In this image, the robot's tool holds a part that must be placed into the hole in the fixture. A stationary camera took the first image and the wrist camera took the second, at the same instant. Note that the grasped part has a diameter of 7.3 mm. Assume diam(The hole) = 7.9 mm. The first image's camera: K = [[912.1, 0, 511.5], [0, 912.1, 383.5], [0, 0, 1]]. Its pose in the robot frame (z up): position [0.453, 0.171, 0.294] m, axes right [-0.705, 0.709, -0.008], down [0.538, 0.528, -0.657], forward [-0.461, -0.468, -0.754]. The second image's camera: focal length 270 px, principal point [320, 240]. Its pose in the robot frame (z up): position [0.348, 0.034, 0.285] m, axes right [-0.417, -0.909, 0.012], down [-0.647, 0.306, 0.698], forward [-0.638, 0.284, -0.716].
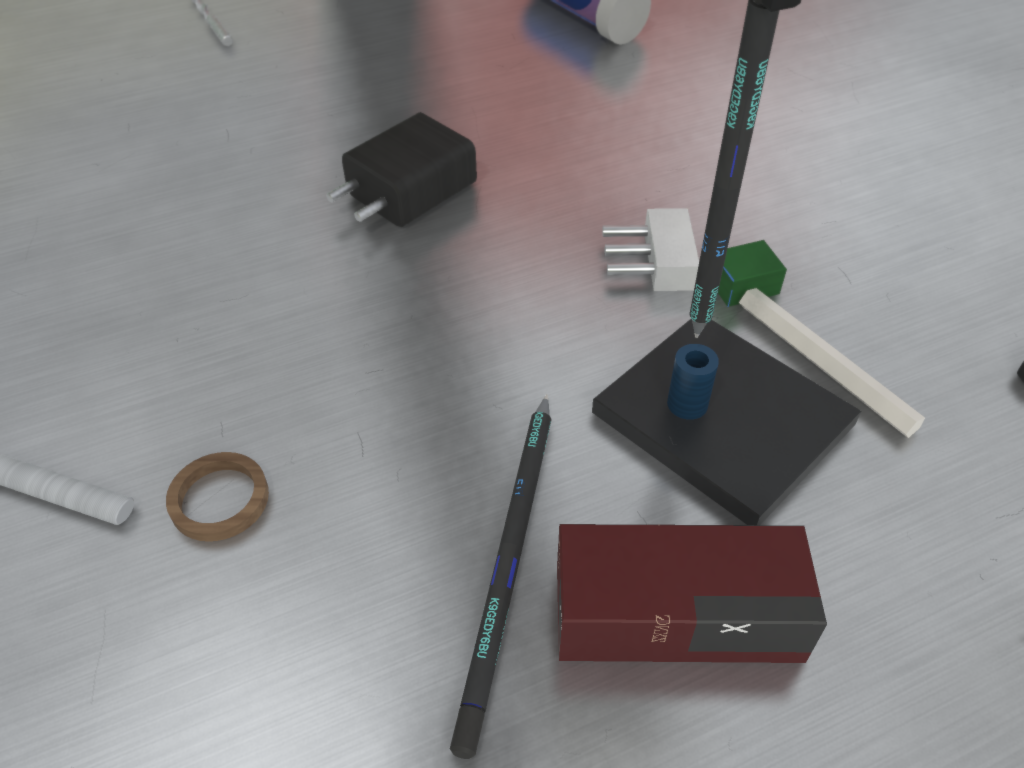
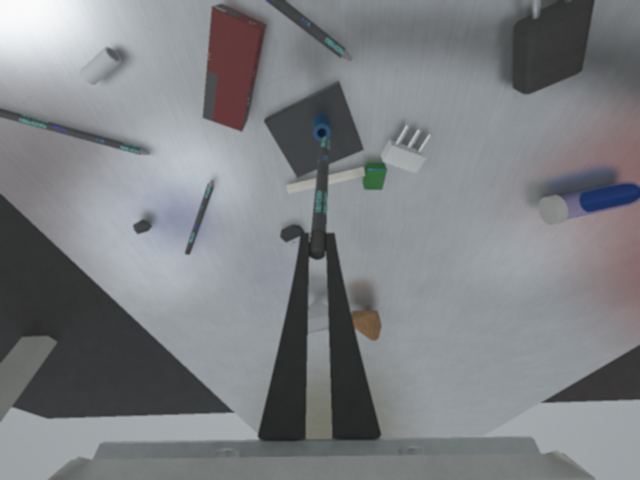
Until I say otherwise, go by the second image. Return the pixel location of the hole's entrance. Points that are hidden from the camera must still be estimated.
[321, 133]

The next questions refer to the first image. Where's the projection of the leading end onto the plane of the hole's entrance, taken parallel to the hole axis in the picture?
[692, 354]

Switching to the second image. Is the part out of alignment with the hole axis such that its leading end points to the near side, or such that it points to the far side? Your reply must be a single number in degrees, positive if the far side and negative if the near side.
3

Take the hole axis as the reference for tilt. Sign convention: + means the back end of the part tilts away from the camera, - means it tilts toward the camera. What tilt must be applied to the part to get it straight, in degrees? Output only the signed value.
+3

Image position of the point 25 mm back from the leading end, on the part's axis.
[324, 150]

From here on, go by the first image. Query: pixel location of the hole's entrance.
[697, 359]

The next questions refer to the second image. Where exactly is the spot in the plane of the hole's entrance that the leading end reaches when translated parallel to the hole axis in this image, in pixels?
[325, 132]

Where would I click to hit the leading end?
[325, 137]

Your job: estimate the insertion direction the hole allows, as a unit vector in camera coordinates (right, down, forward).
[-0.01, -0.70, 0.72]

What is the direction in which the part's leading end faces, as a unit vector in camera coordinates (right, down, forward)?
[0.04, -0.67, 0.74]

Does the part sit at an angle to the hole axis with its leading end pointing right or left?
right

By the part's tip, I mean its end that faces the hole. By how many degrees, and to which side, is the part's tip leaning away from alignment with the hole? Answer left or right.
3 degrees, right

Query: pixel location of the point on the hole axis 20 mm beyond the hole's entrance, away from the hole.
[322, 144]

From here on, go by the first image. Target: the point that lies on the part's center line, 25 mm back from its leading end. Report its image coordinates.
[707, 284]

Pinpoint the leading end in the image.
[696, 337]

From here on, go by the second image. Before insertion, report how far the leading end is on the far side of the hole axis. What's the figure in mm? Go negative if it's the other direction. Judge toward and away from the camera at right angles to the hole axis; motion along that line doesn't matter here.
0.0

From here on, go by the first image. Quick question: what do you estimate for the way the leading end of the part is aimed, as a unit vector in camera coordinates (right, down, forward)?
[0.03, 0.61, 0.79]

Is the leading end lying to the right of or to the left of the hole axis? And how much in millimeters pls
1.7 mm left

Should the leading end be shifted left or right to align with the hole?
right

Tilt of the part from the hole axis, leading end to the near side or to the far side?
far side

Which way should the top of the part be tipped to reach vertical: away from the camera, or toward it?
away
